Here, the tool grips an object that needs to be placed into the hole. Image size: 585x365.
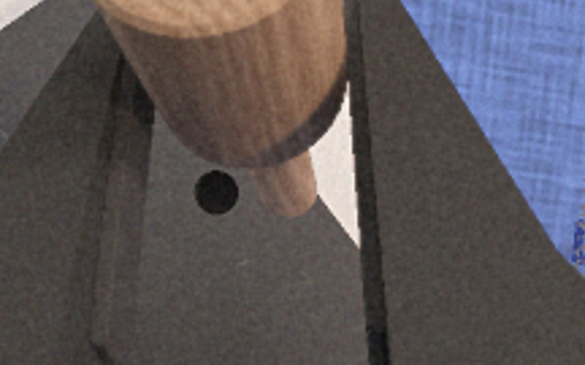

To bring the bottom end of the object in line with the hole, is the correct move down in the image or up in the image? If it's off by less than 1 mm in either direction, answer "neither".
neither

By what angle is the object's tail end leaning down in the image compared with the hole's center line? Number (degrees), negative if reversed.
-14

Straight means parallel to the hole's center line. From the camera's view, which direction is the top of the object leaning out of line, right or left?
Left

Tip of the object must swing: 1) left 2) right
1

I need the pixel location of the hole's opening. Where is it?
(216, 192)

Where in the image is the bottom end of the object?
(289, 191)

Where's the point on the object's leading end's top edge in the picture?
(289, 171)

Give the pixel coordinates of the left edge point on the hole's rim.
(194, 191)

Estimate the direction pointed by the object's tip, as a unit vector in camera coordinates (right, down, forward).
[-0.01, 0.46, 0.89]

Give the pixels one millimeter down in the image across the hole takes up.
6.3

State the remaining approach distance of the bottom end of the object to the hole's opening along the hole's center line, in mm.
Hard to tell from nearly end-on: probably 30 to 46 mm. A side view would help.

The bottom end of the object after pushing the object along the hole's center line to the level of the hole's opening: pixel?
(276, 198)
